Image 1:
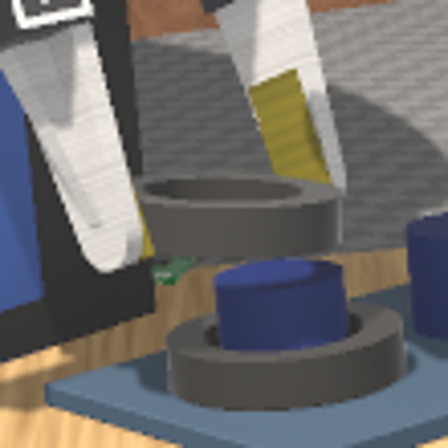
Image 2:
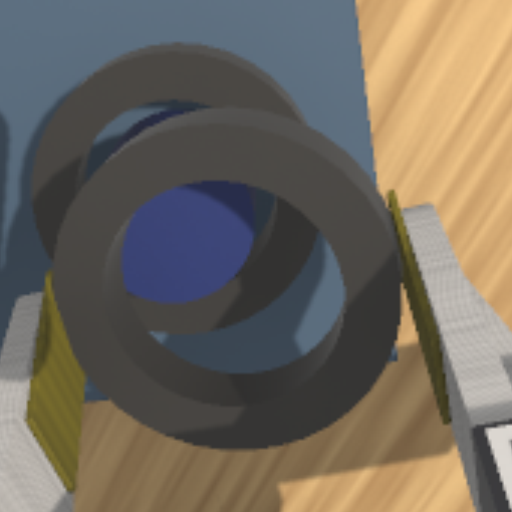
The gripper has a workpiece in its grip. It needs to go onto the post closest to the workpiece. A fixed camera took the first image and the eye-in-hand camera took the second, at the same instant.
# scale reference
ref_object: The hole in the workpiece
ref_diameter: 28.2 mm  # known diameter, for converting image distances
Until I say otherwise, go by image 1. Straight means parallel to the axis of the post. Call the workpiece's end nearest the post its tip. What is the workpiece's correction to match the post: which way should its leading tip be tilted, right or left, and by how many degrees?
Right, 6 degrees

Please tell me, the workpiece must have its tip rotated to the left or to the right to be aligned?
To the right.
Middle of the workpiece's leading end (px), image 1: [220, 239]
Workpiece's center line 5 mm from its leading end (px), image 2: [225, 287]
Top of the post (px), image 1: [278, 274]
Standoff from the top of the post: 7.0 mm
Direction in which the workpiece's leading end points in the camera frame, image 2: [0.22, -0.40, 0.89]
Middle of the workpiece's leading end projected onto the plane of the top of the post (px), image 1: [224, 279]
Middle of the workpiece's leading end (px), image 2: [232, 272]
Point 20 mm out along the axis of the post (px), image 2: [152, 281]
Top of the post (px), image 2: [168, 224]
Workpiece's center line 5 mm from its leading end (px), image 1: [221, 210]
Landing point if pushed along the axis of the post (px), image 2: [233, 252]

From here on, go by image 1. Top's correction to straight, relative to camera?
4° toward the camera.

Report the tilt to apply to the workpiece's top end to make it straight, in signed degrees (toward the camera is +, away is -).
+4°
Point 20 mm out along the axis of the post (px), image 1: [268, 159]

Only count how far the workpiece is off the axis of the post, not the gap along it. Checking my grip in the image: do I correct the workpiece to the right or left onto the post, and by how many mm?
Right, 9.2 mm

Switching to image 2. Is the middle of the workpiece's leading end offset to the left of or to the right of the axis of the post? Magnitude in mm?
8.9 mm right
